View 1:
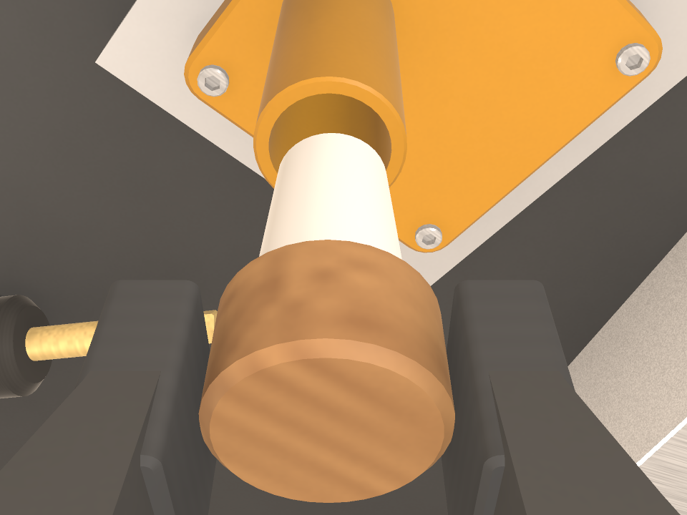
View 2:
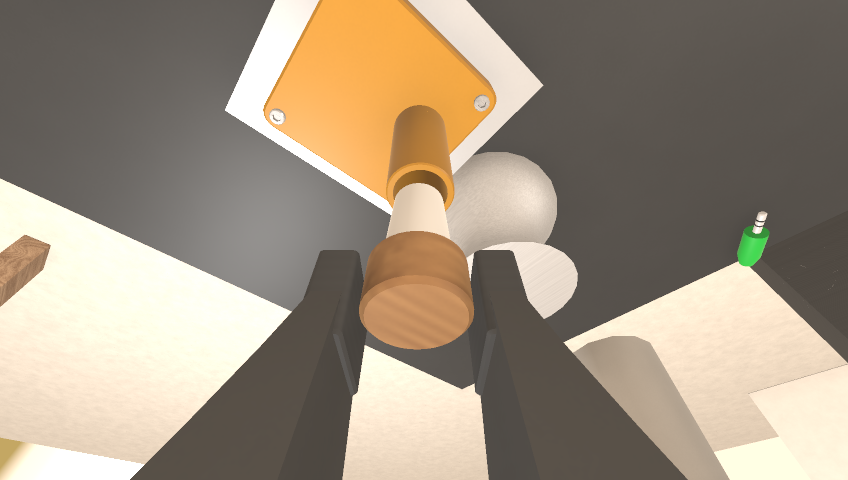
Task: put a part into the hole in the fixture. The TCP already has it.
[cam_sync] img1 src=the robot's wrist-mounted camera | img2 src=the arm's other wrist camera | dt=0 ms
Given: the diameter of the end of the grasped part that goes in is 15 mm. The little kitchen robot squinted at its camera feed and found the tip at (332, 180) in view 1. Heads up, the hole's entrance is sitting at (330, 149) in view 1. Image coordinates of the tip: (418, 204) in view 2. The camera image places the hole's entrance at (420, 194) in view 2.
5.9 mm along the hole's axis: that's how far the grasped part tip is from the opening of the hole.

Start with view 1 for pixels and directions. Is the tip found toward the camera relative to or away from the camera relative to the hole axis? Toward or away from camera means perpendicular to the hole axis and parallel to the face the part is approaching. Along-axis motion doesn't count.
Away
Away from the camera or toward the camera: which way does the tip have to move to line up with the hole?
Toward
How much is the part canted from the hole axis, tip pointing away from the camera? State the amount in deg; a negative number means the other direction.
-1
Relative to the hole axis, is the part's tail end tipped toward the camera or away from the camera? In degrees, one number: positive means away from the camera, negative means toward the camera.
1
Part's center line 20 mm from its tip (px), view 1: (329, 294)
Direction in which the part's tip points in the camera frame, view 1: [0.00, -0.64, 0.77]
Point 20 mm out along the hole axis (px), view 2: (420, 241)
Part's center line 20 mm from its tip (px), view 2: (417, 255)
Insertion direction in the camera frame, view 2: [-0.01, -0.66, 0.75]
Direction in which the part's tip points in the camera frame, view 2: [0.00, -0.64, 0.77]
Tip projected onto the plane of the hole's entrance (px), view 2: (418, 192)
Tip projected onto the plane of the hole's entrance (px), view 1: (333, 154)
